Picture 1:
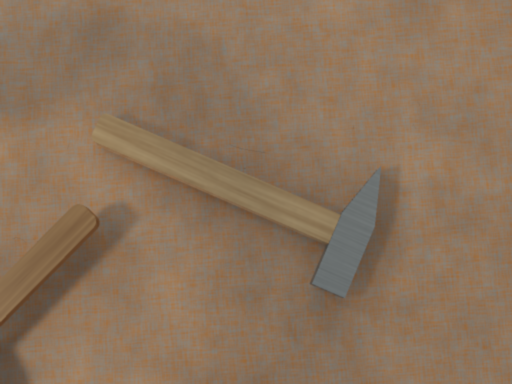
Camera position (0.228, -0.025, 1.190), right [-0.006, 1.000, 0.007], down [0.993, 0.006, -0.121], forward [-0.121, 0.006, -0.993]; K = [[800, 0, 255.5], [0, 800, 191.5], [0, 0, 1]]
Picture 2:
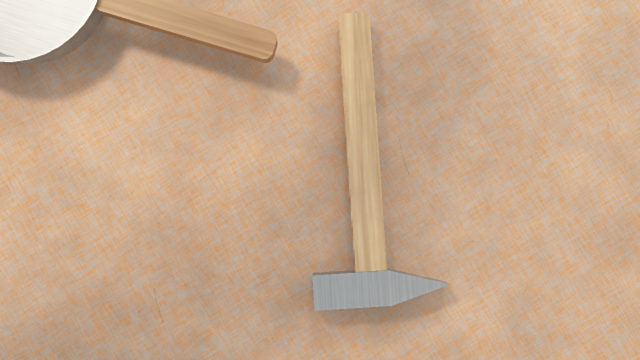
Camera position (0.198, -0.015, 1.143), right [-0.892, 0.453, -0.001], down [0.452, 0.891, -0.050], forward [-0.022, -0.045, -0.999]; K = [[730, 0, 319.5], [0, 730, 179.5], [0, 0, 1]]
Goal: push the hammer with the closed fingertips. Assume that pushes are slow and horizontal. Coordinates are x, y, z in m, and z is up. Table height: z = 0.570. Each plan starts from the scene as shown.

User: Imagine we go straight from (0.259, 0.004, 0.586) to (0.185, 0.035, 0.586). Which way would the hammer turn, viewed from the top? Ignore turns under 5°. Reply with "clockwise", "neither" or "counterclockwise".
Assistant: neither

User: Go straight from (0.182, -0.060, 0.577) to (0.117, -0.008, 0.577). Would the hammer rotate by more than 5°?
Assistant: Yes.

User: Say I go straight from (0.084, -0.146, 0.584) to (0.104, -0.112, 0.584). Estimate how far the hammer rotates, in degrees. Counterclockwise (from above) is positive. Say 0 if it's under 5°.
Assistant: 0
